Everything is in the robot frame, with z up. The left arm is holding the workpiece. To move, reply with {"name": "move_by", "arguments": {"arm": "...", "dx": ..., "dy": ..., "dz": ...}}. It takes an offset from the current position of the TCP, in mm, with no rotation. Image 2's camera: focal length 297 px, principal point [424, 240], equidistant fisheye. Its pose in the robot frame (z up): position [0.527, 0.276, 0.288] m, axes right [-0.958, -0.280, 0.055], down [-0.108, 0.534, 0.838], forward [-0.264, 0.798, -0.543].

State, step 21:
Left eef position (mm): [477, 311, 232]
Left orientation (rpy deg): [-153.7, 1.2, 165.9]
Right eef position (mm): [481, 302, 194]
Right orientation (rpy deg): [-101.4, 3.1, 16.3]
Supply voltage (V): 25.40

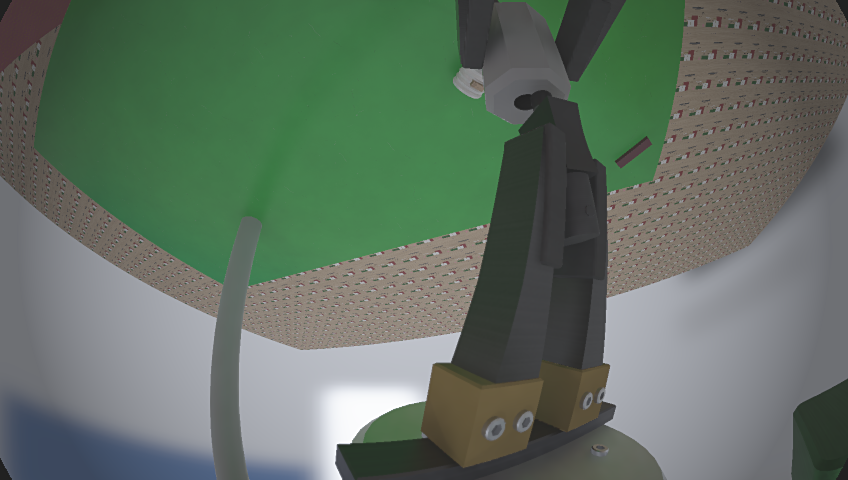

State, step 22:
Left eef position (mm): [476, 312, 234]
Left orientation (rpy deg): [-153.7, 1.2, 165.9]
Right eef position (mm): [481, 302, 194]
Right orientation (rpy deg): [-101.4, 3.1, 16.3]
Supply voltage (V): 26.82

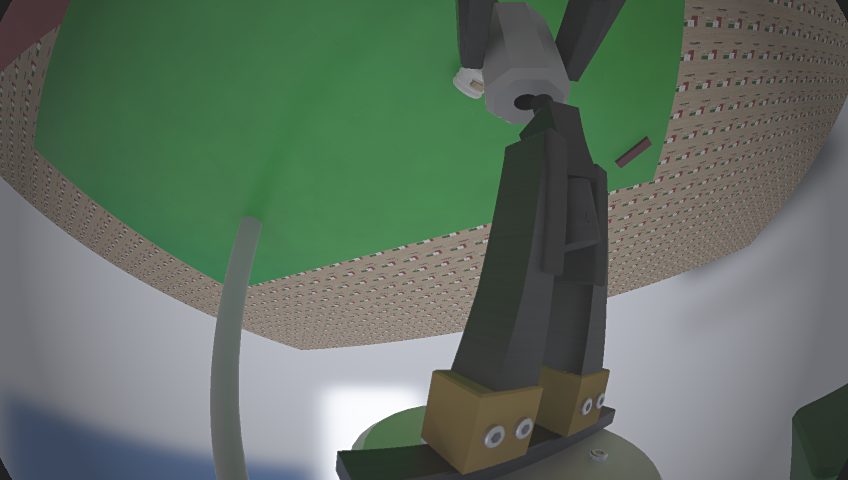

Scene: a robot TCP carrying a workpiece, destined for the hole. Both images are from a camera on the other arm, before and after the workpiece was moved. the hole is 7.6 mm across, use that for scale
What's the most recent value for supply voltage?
26.82 V
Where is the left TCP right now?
[476, 312, 234]
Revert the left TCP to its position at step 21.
{"name": "move_by", "arguments": {"arm": "left", "dx": 1, "dy": -1, "dz": -2}}
